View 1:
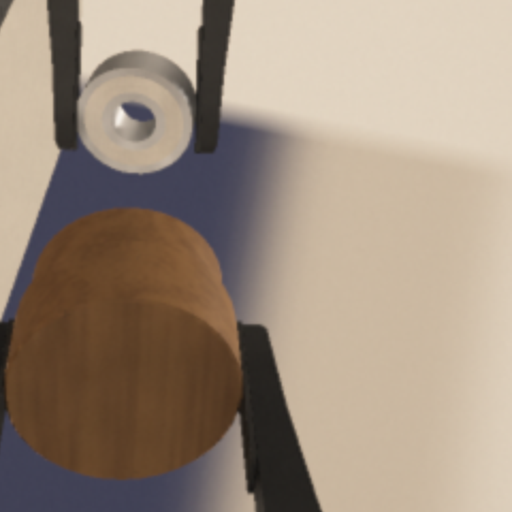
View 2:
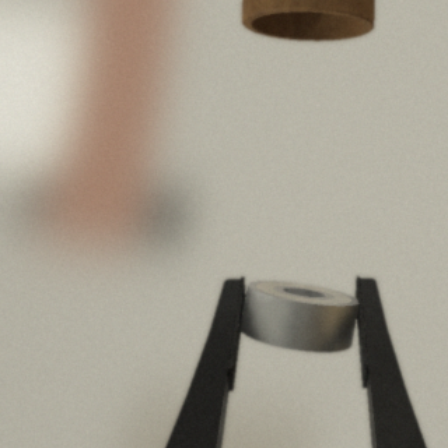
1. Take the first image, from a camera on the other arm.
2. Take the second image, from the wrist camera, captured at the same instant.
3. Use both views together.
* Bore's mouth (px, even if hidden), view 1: (128, 285)
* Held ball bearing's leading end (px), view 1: (133, 121)
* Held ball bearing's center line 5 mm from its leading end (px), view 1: (137, 111)
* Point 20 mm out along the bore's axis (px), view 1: (130, 213)
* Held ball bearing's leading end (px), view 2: (304, 292)
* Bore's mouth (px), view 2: (308, 27)
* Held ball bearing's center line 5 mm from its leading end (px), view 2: (300, 315)
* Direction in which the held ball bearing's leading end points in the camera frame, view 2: [0.17, -0.98, 0.10]
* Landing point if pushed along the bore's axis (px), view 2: (308, 30)
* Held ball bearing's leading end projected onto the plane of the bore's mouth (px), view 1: (127, 299)
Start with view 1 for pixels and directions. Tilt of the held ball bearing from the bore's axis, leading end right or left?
Left
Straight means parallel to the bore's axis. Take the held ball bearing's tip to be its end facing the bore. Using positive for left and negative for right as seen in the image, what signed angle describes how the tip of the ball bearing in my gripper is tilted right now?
9°
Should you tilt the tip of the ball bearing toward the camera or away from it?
away
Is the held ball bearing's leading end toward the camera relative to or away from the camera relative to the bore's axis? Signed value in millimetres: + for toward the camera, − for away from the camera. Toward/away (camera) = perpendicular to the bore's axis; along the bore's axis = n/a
-2.8
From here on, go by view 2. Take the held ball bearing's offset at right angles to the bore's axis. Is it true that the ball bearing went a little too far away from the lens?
Yes
